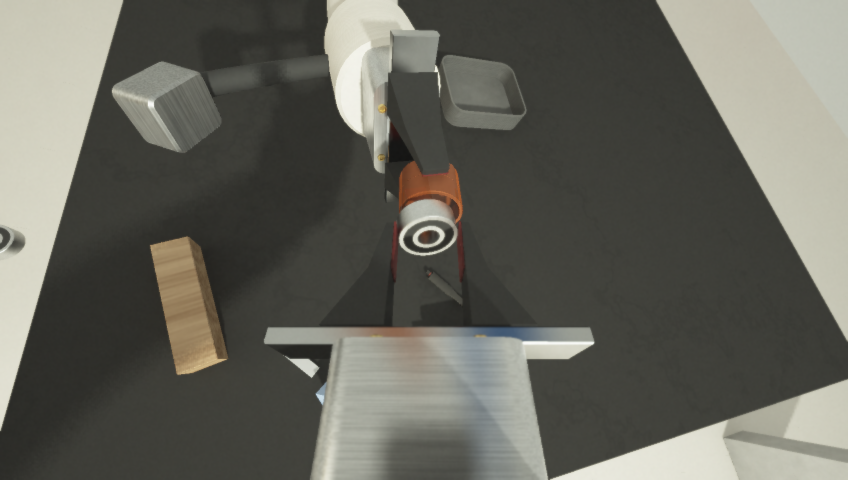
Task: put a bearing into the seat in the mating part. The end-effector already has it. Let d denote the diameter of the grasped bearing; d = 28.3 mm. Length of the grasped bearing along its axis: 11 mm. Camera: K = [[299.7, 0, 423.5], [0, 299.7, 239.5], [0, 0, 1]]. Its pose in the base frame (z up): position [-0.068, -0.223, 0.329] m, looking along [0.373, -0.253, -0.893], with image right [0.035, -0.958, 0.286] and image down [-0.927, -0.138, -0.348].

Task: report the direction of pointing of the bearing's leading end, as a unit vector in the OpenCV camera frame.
[-0.15, -0.77, 0.62]
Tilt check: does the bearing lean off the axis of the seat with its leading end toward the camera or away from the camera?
Away
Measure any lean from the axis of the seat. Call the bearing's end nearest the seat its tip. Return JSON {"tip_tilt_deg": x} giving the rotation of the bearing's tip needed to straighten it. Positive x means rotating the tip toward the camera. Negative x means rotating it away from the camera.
{"tip_tilt_deg": 3}
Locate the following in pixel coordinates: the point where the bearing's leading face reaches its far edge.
[426, 238]
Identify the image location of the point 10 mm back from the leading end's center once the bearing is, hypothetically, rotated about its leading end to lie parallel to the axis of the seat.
[426, 237]
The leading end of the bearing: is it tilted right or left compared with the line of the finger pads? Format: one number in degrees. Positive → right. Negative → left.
-9
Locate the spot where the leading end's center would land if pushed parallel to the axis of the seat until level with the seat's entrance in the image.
[424, 214]
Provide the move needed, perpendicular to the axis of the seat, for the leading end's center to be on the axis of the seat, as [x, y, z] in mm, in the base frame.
[0.2, -2.9, 0.8]
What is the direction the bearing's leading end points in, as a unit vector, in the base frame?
[0.94, 0.09, -0.33]
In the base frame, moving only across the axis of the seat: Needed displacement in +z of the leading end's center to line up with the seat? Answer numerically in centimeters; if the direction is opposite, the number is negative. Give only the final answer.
0.08
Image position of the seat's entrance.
[430, 213]
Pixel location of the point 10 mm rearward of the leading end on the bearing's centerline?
[428, 236]
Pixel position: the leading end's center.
[425, 220]
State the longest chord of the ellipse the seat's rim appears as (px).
57 px
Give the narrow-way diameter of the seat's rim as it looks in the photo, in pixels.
37 px
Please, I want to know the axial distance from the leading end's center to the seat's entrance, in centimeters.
0.43 cm
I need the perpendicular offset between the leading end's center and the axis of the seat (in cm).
0.30 cm
